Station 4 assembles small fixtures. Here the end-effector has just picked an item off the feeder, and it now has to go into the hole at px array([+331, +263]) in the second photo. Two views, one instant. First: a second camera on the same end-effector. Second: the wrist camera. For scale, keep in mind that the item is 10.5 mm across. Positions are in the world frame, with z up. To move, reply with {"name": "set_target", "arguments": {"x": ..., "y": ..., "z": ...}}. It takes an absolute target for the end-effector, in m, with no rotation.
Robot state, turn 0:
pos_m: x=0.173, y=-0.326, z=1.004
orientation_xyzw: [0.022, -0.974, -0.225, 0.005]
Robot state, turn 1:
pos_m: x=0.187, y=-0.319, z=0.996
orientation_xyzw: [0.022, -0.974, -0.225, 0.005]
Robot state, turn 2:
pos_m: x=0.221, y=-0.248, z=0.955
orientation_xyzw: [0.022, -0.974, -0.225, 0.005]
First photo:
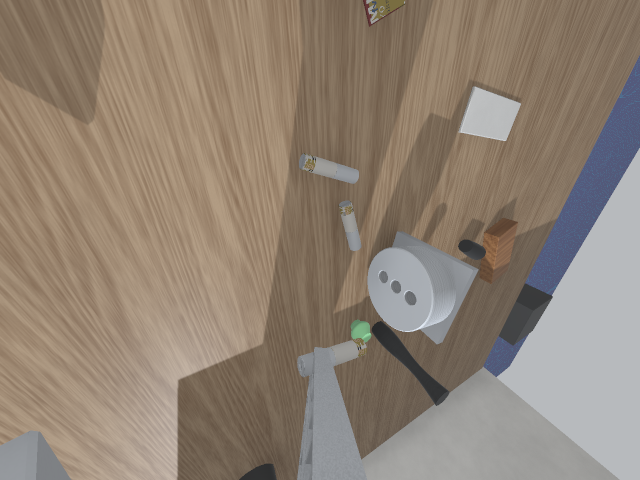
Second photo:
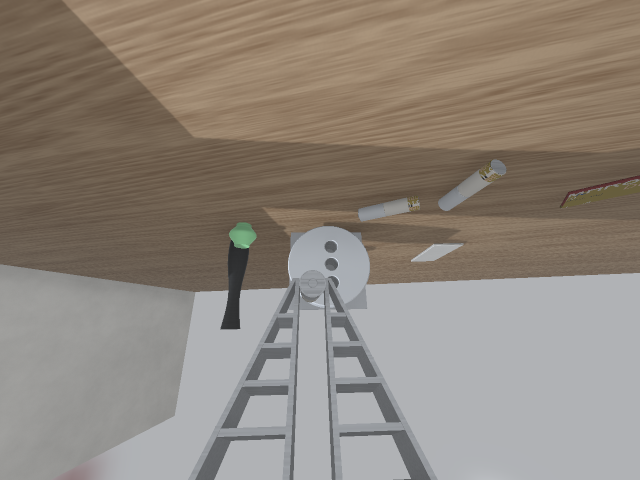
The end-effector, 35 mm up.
{"name": "set_target", "arguments": {"x": 0.221, "y": -0.248, "z": 0.990}}
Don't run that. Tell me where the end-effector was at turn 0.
x=0.173, y=-0.326, z=1.004
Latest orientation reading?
[0.022, -0.974, -0.225, 0.005]
